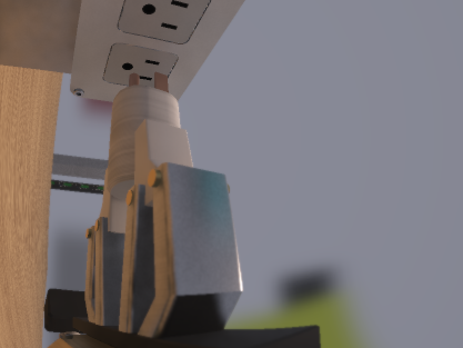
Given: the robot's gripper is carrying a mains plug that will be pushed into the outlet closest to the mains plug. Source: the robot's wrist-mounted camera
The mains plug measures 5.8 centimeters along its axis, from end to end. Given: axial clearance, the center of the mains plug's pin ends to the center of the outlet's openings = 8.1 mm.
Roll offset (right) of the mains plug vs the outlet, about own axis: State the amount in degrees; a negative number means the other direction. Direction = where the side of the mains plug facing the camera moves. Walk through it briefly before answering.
Across its leading end, its midline runs from [129, 74] to [160, 84]
Matched to the outlet, that would run from [128, 76] to [161, 82]
So it's rolled about 9° right
Final answer: 9

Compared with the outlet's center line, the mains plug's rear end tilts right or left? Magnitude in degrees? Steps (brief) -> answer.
Leading end at [145, 79]
20 mm back along its center line: [145, 111]
If it were straight, that would be at [145, 114]
The difference has a component of 0.0 px right
At about 2.26 px/mm, that's 0.0 / 2.26 = 0.0 mm
Its rear end leans asin(0.0 / 20) = 0° that way
Final answer: 0°

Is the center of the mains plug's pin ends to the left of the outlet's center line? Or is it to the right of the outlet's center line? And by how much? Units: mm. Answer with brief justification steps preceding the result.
Leading end at [145, 79], outlet at [138, 68]
Gap along the axis ≈ 8.1 mm
Pushed straight in, it lands at [145, 66]
Its miss has a component of 6.3 px right
Scale that way ≈ 1.99 px/mm
Offset = 6.3 / 1.99 = 3.2 mm
Final answer: 3.2 mm right
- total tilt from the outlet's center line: 5°
